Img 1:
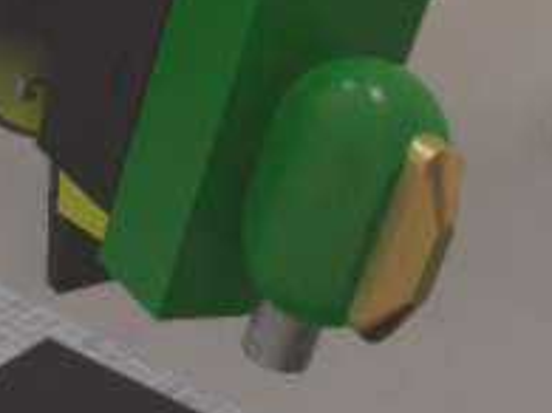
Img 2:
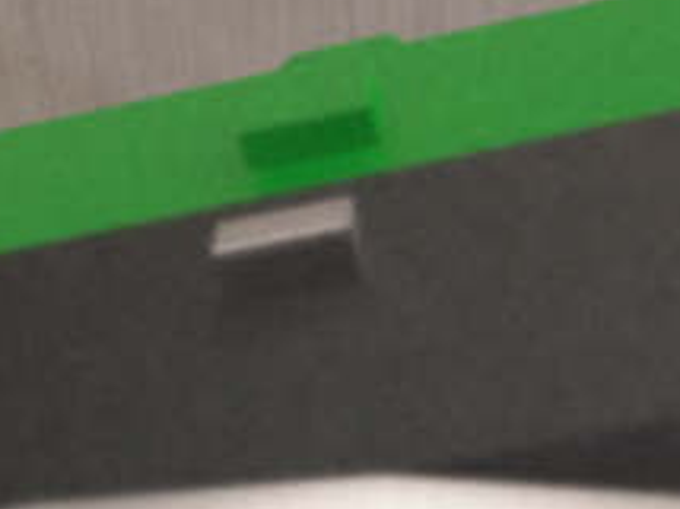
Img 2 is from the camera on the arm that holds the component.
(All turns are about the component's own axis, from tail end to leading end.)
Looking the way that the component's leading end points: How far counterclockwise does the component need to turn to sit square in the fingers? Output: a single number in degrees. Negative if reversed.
-13
